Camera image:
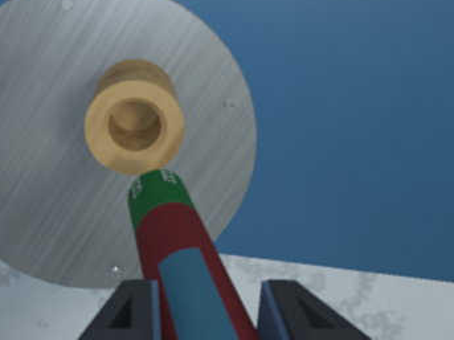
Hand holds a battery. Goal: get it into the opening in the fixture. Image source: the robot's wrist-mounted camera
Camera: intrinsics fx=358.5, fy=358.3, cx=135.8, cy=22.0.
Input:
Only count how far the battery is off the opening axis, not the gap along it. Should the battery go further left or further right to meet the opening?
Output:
left

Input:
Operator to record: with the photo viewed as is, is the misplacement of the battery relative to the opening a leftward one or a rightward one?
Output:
Rightward

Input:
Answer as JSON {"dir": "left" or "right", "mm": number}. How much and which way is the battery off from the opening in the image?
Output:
{"dir": "right", "mm": 4.9}

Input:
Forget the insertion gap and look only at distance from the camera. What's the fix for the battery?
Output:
Move it toward the camera.

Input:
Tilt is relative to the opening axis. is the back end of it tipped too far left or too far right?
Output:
right
